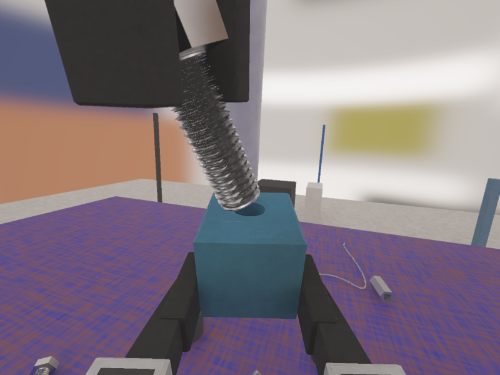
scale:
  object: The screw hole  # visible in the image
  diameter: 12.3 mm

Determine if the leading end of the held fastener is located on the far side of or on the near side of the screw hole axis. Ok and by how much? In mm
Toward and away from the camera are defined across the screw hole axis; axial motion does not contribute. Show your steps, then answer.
Tip at (240, 198), screw hole at (249, 206)
Gap along the axis ≈ 13.7 mm
Pushed straight in, it lands at (240, 238)
Its miss has a component of 32.1 px to the near side
Scale that way ≈ 1.55 px/mm
Offset = 32.1 / 1.55 = 20.7 mm
=> 20.7 mm to the near side
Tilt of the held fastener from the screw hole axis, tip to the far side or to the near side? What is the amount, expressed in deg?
8 degrees to the far side
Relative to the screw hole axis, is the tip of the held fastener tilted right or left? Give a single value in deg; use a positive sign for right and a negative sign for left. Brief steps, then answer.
Tip at (240, 198)
30 mm back along its center line: (189, 85)
If it were straight, that would be at (240, 76)
The difference has a component of 48.8 px left
At about 4.66 px/mm, that's 48.8 / 4.66 = 10.5 mm
Its rear end leans asin(10.5 / 30) = 20° that way, so its tip points right
=> 20
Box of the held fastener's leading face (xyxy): [221, 185, 260, 211]
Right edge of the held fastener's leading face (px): (260, 192)
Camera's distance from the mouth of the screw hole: 8.5 cm
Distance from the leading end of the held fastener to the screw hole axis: 20.9 mm
